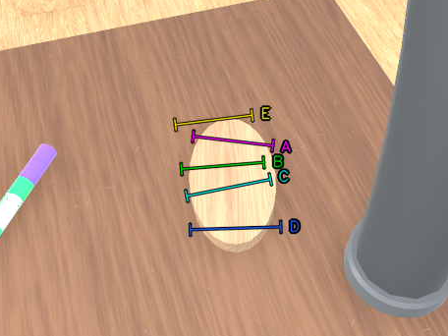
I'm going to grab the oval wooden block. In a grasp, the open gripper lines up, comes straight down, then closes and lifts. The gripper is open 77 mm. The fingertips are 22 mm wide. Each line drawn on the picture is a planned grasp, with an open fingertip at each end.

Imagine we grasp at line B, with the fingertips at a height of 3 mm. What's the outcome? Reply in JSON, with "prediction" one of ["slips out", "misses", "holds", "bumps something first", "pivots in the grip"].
{"prediction": "bumps something first"}
